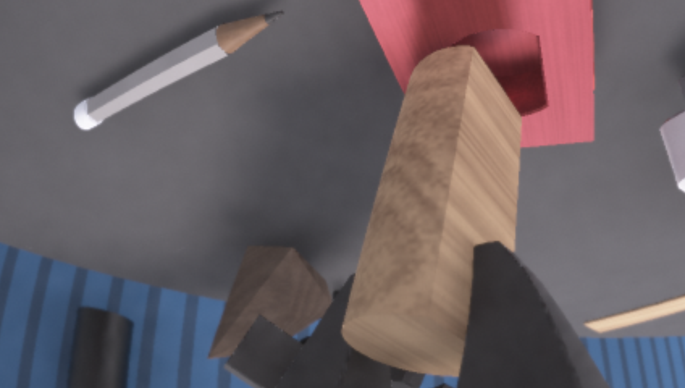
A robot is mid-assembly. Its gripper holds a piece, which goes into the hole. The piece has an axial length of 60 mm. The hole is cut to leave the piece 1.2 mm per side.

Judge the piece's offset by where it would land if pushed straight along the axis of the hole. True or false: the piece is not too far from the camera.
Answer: False
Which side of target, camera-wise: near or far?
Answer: Far.
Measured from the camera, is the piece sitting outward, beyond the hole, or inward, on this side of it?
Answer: Outward
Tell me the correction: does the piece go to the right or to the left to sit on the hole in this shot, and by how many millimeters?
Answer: To the right, 7.8 millimeters
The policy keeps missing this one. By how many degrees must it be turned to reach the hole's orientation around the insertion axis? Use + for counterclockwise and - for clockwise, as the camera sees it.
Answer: -19°
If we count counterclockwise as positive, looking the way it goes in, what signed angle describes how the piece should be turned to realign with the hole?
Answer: -19°
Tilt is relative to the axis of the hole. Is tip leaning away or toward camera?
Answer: away
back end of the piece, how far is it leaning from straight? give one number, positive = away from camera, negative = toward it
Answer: -9°
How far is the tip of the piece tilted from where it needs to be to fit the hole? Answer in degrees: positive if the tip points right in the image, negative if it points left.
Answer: +4°
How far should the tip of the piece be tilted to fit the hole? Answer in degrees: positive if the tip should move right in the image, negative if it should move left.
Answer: -4°
